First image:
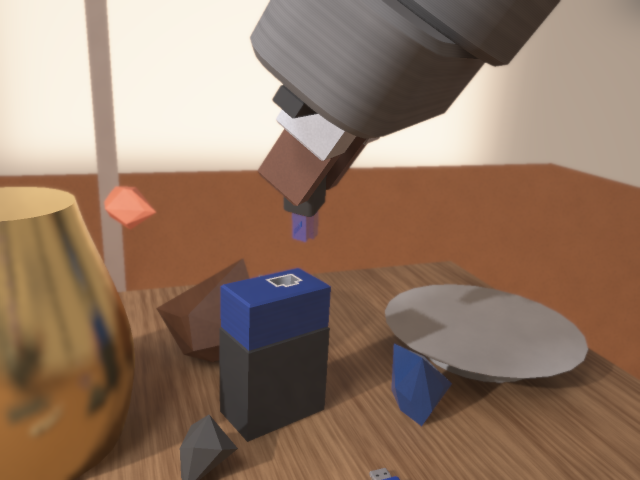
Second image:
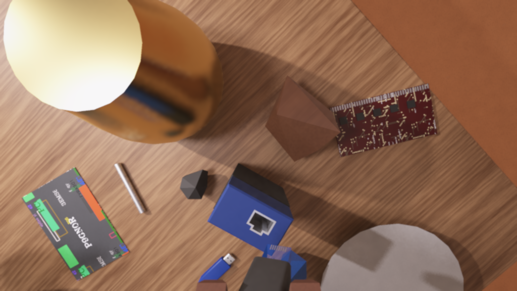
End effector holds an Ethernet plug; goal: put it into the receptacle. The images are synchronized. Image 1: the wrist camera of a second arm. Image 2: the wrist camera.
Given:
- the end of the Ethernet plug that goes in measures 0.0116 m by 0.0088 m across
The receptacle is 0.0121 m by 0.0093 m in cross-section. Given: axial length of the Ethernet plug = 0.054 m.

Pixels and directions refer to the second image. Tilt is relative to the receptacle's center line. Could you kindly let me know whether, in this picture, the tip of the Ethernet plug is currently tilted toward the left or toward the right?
The tip is tilted toward the right.
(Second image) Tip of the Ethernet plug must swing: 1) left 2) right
1
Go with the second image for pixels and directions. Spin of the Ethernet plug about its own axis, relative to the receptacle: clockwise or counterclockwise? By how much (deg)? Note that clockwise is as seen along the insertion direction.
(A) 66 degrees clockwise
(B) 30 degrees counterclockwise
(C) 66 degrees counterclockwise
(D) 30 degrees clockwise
B
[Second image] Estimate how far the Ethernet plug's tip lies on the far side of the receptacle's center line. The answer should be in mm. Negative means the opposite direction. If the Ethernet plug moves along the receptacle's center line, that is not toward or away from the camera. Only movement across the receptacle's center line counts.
6.2
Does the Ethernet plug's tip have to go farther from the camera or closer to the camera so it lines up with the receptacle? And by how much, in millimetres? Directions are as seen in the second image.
6.2 mm closer
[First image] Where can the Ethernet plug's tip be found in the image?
(304, 233)
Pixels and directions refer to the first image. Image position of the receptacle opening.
(284, 280)
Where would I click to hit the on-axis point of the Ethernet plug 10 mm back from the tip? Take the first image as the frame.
(304, 215)
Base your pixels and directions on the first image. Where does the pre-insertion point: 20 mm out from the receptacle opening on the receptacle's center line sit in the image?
(285, 238)
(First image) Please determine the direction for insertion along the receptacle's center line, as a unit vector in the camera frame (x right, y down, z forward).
[-0.05, 0.94, 0.32]
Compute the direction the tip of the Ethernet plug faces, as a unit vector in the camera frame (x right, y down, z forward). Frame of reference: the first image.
[-0.02, 0.81, 0.58]
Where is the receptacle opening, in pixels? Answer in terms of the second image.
(261, 222)
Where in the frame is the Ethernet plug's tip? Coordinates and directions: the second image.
(279, 251)
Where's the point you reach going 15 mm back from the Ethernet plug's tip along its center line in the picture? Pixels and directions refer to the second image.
(272, 273)
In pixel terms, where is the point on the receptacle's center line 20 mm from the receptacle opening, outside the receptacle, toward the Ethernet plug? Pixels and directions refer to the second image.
(261, 240)
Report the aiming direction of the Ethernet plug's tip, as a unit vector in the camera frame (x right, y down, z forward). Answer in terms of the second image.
[0.28, -0.17, 0.94]
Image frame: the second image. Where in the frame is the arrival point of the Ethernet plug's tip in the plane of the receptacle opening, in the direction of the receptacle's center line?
(276, 231)
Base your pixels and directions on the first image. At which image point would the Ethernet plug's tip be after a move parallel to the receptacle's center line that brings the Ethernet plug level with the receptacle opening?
(302, 276)
